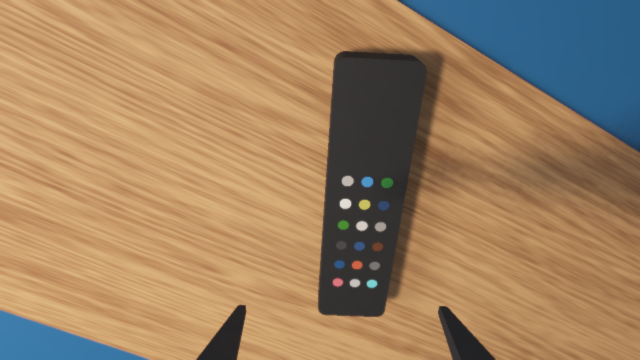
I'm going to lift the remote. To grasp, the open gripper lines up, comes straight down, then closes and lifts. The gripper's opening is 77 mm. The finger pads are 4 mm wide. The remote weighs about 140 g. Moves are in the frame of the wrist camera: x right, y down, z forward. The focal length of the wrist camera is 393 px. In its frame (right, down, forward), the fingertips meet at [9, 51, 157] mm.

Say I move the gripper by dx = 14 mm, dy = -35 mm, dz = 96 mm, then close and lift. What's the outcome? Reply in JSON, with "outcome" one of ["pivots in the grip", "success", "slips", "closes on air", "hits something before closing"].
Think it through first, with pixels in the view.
Open fingertips: [296, 205] and [416, 206]
Their height above the table: 13 mm
Way in: clear.
The fingers overlap it by 7 mm from their tips.
Width at the pads: 48 mm
Once gripped, the pads press on it head-on.
Weight: about 140 g
Center of mass: [362, 201], 1 mm horizontally from the middle of where it's gripped
The pads can hold that.
Answer: {"outcome": "success"}

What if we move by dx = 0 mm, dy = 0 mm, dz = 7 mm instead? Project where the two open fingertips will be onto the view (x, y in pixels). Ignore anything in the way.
[249, 302] and [433, 303]

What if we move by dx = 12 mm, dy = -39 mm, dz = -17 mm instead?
[271, 212] and [487, 214]

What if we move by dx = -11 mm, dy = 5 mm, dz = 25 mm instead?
[232, 301] and [398, 302]
